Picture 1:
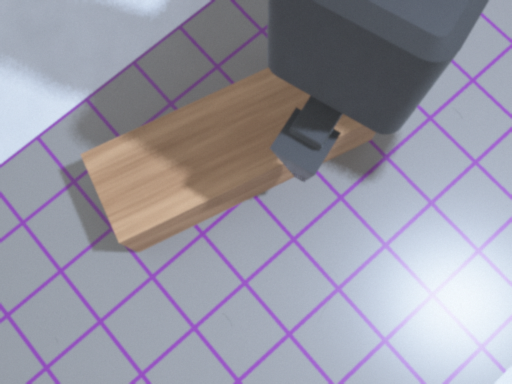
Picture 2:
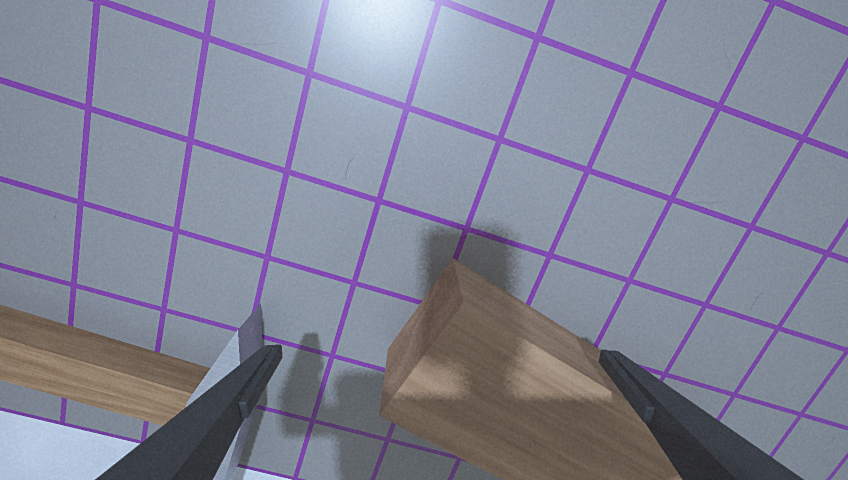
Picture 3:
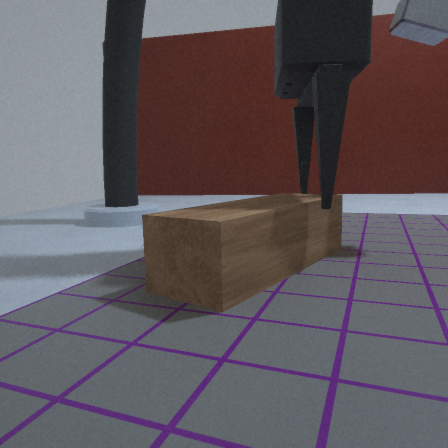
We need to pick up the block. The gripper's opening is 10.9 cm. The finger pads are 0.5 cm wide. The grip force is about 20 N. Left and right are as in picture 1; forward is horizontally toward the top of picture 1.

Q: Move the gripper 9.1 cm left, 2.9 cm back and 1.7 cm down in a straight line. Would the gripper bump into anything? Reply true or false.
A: true
